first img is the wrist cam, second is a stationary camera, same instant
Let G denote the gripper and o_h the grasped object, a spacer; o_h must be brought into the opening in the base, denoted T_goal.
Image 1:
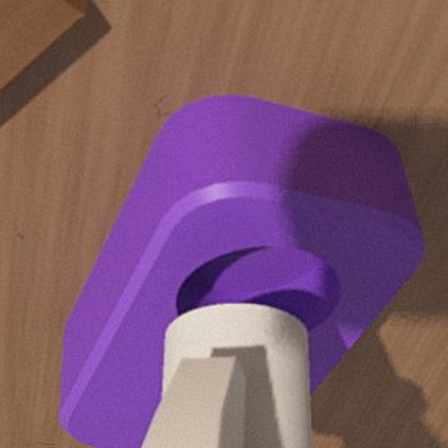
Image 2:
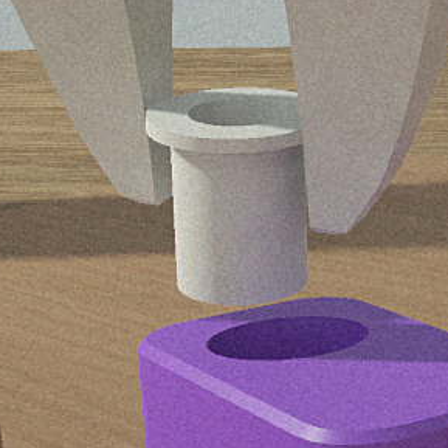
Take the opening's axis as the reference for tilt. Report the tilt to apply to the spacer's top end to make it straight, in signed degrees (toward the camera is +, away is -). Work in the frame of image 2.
-9°
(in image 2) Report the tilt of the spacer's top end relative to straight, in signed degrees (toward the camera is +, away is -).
+9°
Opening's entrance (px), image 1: (259, 299)
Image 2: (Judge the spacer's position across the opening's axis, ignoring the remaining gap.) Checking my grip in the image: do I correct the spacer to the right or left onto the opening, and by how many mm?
Right, 5.8 mm
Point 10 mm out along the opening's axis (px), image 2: (283, 270)
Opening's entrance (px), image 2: (288, 337)
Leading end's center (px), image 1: (236, 337)
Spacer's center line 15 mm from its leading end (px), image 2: (239, 181)
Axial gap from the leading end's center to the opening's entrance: 9.0 mm
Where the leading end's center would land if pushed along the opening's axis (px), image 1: (231, 282)
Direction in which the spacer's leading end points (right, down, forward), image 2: [-0.02, 0.95, 0.32]
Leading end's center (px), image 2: (242, 280)
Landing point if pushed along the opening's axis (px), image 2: (247, 341)
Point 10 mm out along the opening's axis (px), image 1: (266, 359)
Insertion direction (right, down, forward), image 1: [-0.12, -0.73, 0.68]
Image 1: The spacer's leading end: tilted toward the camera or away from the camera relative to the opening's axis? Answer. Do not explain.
Toward
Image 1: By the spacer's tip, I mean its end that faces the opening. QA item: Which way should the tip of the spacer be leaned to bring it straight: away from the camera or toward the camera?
The tip should be leaned 7° away from the camera.
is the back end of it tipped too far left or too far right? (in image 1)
left
